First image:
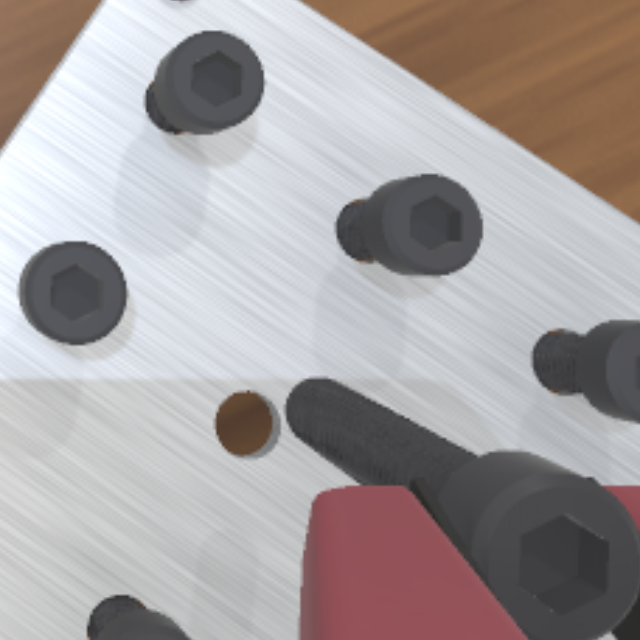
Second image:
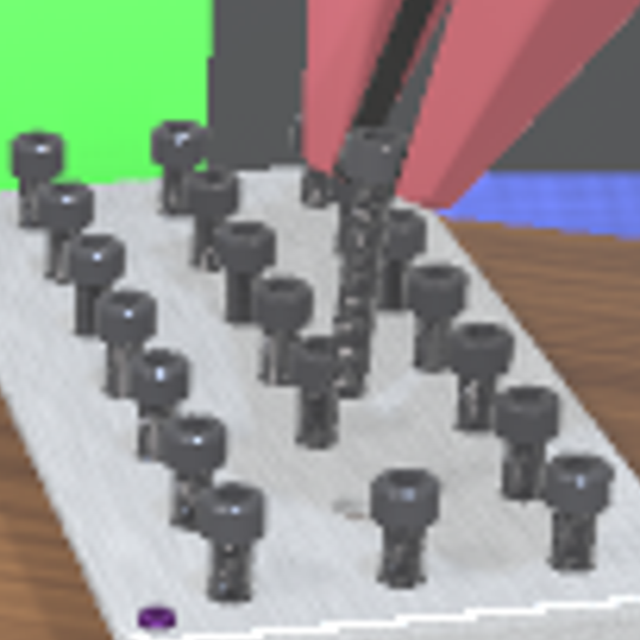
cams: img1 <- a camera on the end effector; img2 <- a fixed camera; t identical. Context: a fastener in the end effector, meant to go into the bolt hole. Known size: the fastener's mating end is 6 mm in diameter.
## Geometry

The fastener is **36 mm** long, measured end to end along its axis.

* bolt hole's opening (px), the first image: [248, 425]
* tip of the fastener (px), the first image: [318, 410]
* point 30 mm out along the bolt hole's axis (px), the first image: [379, 478]
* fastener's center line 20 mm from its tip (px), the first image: [426, 478]
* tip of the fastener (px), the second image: [345, 391]
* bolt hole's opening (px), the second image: [357, 506]
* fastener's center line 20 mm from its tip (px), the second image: [364, 250]
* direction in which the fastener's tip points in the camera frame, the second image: [-0.05, 0.88, 0.48]
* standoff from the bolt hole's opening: 18.2 mm
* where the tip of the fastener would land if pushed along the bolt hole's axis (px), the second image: [339, 513]
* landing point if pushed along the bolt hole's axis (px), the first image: [248, 389]

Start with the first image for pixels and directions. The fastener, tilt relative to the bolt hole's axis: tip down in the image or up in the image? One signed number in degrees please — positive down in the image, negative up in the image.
-6
